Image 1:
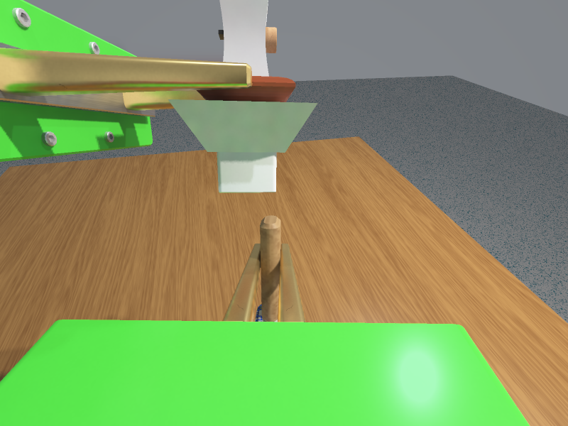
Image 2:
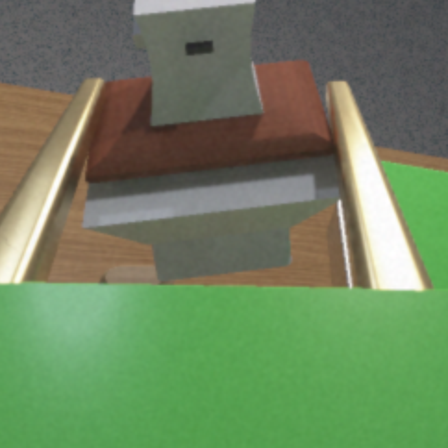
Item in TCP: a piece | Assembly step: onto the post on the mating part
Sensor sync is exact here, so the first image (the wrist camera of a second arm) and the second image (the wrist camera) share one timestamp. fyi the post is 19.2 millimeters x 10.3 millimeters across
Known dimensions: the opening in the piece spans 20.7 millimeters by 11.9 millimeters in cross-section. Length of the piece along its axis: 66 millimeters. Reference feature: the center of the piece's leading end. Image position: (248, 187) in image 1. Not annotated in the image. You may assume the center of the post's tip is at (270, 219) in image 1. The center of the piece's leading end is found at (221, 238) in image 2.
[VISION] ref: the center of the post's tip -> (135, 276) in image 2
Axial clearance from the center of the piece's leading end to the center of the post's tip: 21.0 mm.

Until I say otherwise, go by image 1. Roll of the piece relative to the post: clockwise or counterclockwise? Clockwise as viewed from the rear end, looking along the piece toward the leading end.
counterclockwise
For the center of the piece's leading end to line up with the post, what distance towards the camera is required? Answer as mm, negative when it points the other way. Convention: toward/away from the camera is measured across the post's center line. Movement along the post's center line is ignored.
-22.5
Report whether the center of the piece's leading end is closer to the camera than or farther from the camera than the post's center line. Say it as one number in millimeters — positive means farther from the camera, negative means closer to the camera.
-22.5
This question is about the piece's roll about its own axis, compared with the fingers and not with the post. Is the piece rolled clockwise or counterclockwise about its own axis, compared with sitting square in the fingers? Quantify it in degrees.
counterclockwise, 7 degrees
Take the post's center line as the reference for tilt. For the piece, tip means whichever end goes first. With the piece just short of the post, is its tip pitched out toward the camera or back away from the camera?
Out toward the camera
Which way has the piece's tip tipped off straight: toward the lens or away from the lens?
Toward the lens, by 3°.
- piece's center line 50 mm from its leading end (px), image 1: (245, 57)
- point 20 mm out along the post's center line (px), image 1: (270, 181)
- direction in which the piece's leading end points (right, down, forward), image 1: [-0.01, 0.98, 0.21]
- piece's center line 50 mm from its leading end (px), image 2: (201, 57)
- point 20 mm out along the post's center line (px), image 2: (128, 217)
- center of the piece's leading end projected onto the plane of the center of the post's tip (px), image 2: (224, 301)
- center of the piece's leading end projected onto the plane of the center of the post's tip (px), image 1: (250, 234)
